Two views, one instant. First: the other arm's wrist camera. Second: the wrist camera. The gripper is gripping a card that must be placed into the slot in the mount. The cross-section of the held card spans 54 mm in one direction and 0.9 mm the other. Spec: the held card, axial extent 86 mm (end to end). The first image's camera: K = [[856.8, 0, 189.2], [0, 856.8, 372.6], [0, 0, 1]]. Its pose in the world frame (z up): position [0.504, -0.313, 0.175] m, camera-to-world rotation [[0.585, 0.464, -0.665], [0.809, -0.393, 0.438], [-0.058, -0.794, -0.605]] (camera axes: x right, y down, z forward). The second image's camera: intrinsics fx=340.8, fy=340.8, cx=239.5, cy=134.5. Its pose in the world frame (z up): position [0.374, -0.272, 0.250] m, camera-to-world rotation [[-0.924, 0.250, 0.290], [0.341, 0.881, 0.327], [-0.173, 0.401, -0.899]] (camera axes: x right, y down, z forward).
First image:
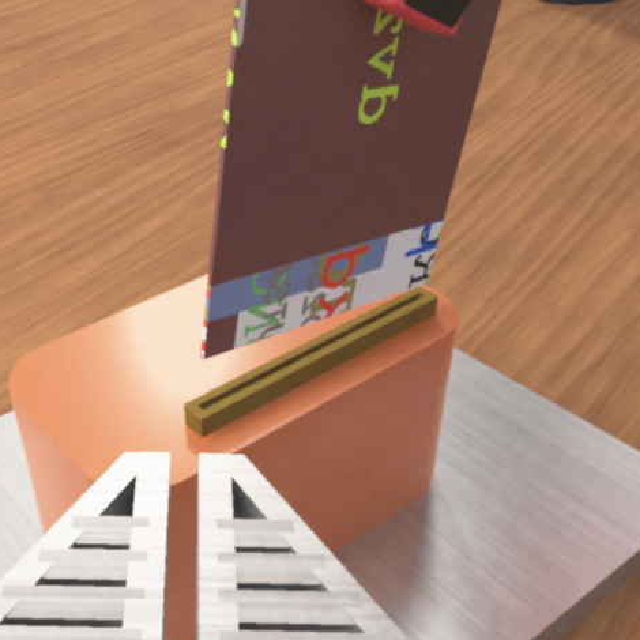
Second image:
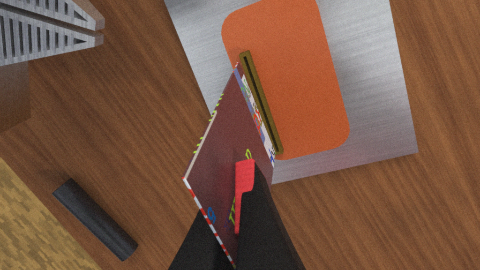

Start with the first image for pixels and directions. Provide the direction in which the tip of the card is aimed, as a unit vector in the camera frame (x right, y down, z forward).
[-0.08, 0.82, 0.57]

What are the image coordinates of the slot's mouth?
[319, 346]

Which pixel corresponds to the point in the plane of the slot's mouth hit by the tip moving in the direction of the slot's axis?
[321, 350]

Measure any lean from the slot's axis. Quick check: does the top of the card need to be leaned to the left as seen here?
Yes.

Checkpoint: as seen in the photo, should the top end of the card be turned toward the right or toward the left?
left

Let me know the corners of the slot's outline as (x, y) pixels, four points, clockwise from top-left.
[201, 403], [416, 294], [422, 297], [206, 407]

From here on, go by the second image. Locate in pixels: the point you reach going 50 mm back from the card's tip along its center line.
[242, 171]

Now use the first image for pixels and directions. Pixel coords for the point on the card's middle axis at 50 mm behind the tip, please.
[380, 20]

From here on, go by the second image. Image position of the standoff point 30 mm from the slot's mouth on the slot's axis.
[254, 128]

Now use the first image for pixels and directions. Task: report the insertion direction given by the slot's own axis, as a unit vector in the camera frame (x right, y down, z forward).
[0.06, 0.79, 0.61]

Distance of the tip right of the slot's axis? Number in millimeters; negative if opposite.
0

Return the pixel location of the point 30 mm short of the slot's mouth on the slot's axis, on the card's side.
[326, 196]

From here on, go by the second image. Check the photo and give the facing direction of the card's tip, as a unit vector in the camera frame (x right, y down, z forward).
[0.16, -0.53, 0.83]

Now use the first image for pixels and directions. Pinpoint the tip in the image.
[323, 318]

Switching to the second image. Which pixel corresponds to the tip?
[257, 110]

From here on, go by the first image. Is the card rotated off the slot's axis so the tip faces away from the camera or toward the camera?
Toward

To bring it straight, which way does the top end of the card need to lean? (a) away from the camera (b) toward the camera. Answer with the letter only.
b

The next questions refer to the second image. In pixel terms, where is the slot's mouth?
[262, 106]

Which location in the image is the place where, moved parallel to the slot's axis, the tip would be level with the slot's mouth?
[259, 106]

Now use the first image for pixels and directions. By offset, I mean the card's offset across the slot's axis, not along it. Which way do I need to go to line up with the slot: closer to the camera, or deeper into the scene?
Deeper into the scene.

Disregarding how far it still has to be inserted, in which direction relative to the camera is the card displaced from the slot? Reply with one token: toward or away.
toward

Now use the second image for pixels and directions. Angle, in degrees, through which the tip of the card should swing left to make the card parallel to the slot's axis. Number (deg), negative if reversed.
-3.0
